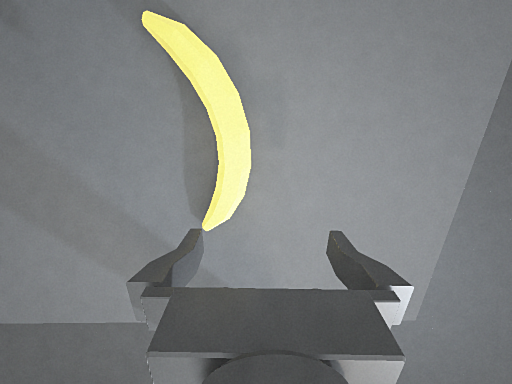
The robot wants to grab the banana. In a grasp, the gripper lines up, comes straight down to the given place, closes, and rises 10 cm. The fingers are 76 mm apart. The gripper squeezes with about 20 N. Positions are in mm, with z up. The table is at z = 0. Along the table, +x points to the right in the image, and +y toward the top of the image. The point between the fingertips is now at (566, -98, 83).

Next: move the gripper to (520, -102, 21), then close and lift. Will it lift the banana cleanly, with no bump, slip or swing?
No

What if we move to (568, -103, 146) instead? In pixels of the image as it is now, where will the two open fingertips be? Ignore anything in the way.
(171, 356) and (383, 360)

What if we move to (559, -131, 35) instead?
(211, 240) and (299, 241)

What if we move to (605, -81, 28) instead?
(264, 183) and (359, 184)

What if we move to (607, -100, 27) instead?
(267, 204) and (357, 205)

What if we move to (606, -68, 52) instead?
(267, 178) and (378, 180)

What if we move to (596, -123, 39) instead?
(254, 235) and (345, 237)

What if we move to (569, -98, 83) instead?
(208, 240) and (332, 242)
